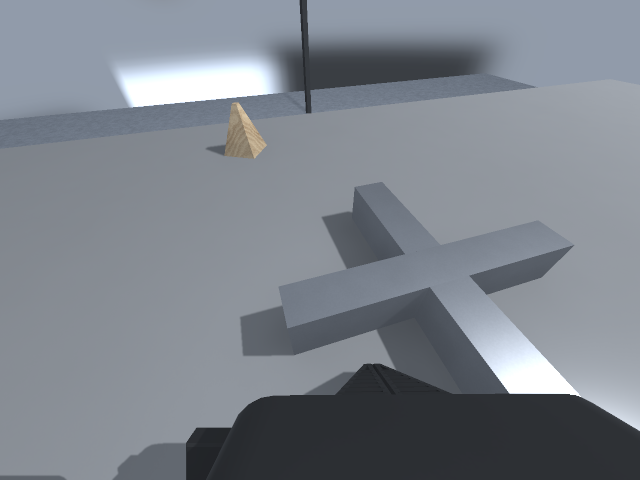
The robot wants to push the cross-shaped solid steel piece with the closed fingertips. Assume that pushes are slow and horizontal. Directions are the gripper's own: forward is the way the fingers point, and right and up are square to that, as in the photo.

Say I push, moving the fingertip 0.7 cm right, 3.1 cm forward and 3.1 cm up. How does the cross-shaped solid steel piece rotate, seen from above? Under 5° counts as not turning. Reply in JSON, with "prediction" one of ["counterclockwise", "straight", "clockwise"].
{"prediction": "clockwise"}

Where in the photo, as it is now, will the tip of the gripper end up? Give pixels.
(372, 291)

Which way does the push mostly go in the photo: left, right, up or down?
up
